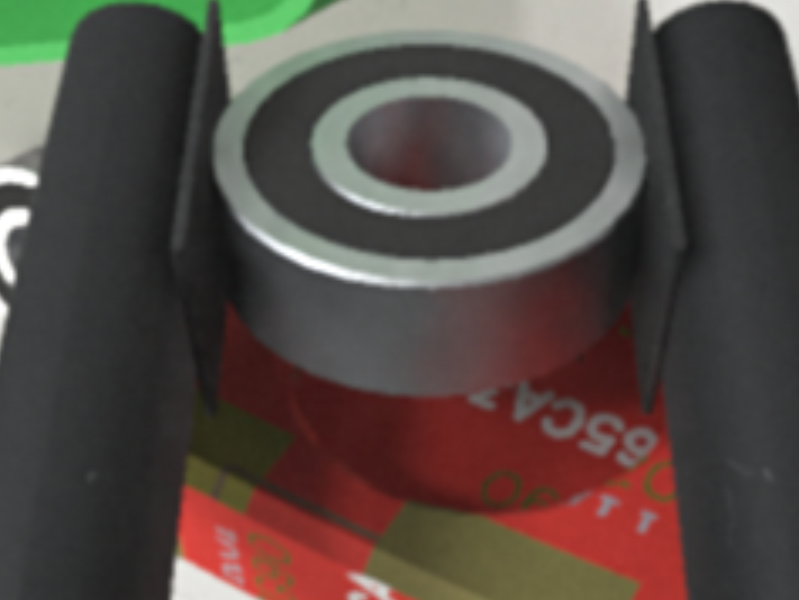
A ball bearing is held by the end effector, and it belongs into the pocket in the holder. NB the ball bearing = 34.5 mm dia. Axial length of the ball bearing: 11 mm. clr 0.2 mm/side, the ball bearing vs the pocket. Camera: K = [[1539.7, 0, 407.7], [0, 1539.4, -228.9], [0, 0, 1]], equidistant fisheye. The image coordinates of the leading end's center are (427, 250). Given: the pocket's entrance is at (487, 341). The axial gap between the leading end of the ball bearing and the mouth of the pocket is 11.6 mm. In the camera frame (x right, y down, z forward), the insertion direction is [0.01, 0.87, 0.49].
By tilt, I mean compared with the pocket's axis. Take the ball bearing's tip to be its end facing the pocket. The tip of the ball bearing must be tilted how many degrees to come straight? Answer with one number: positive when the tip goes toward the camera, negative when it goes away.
-8°
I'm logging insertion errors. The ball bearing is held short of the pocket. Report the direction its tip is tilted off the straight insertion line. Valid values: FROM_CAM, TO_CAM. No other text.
TO_CAM
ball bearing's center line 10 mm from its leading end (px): (429, 153)
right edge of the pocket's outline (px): (686, 341)
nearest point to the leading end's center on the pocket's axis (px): (491, 253)
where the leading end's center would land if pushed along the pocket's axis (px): (427, 338)
